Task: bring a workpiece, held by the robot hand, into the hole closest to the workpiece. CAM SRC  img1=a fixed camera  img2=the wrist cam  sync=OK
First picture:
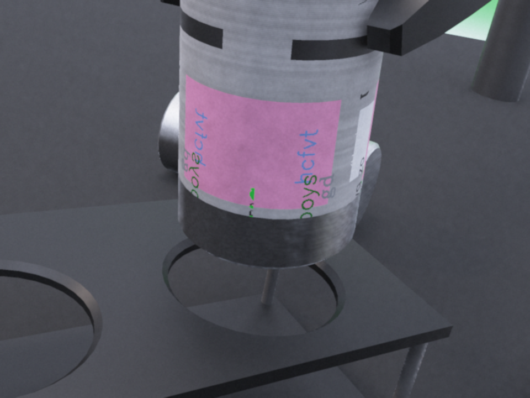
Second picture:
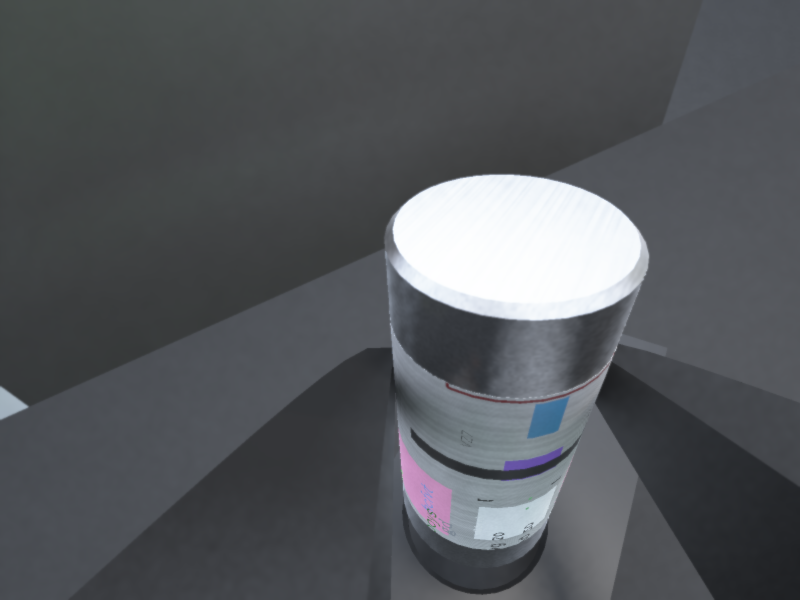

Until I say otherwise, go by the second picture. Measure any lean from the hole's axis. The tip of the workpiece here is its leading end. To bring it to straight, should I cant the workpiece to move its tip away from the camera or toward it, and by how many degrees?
Tip away from the camera, 6°
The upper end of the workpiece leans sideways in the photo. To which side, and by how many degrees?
Right, 3°
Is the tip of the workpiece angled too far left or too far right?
Too far left
